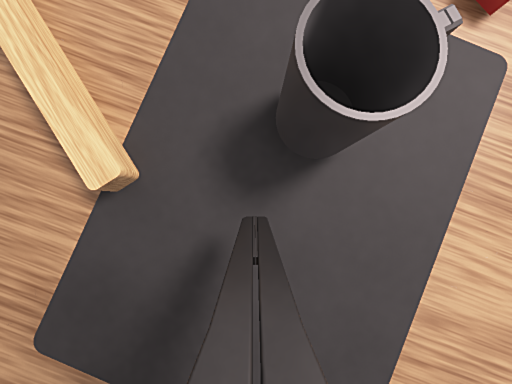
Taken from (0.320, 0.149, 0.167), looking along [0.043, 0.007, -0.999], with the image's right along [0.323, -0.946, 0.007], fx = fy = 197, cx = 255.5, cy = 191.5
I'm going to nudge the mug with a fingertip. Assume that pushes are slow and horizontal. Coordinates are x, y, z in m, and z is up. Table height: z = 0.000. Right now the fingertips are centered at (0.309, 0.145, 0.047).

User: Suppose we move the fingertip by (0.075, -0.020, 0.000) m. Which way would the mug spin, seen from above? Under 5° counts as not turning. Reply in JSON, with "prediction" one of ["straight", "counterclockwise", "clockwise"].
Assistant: {"prediction": "straight"}

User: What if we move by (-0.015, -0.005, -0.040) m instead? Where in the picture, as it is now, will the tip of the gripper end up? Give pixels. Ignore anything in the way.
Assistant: (254, 235)

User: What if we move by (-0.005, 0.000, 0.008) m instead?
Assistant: (251, 229)

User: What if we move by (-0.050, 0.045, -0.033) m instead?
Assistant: (178, 258)

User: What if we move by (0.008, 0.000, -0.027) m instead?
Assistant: (258, 206)

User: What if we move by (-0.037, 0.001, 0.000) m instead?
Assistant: (234, 278)

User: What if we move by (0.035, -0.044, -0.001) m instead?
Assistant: (340, 189)
